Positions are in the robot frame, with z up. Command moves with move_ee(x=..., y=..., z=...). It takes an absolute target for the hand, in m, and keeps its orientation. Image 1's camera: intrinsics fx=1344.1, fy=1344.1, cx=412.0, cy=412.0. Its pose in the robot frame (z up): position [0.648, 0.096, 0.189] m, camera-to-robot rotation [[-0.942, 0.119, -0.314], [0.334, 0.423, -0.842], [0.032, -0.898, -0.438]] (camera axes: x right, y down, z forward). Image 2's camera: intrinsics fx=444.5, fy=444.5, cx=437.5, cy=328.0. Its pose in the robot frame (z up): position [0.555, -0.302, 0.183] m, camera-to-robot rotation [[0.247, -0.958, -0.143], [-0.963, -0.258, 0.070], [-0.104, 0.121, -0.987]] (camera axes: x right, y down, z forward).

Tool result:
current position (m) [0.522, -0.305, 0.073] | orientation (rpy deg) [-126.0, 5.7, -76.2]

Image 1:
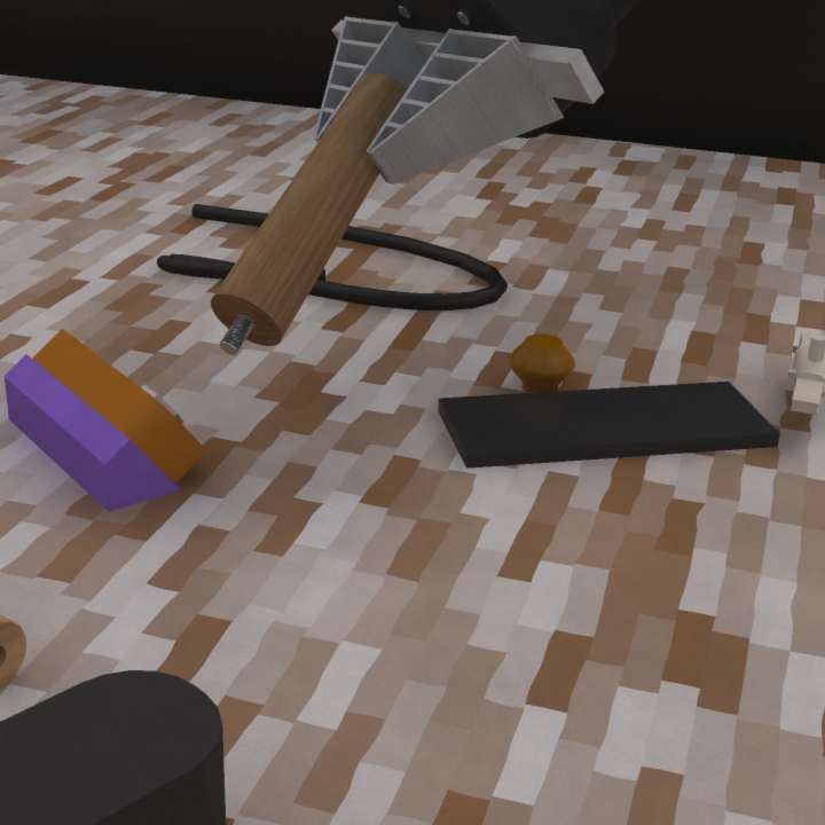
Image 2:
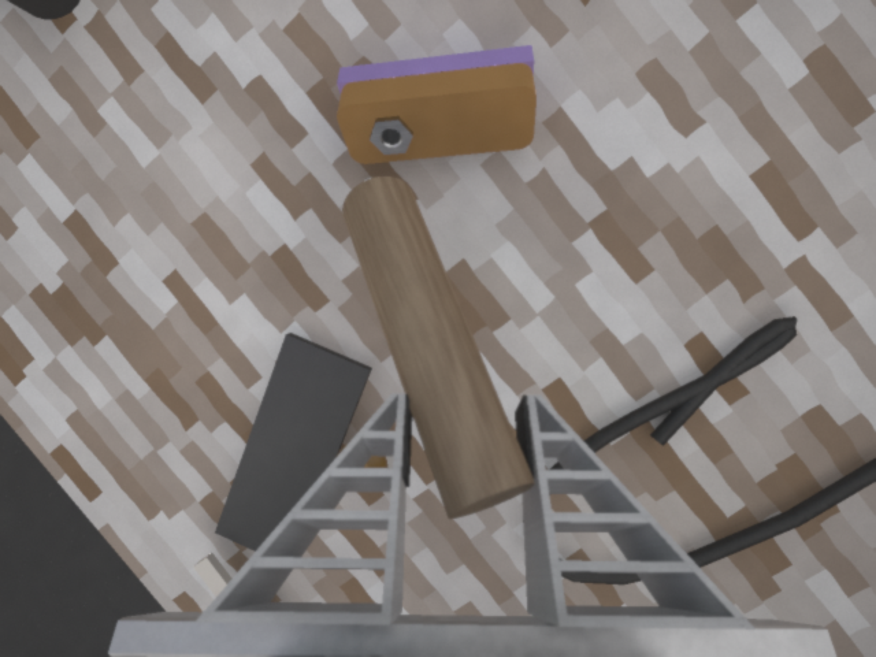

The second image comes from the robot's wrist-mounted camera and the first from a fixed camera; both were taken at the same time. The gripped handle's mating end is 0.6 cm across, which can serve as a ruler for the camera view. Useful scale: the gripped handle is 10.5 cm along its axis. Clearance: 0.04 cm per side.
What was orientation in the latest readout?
[-126.0, 5.7, -76.2]
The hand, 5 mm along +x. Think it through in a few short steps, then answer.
Now at [0.522, -0.305, 0.073]
Move by [0.005, 0.000, 0.000]
x: 0.522 + 0.005 = 0.527
y: -0.305 + 0.000 = -0.305
z: 0.073 + 0.000 = 0.073
=> move_ee(x=0.527, y=-0.305, z=0.073)
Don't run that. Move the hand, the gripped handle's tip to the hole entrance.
move_ee(x=0.541, y=-0.304, z=0.058)
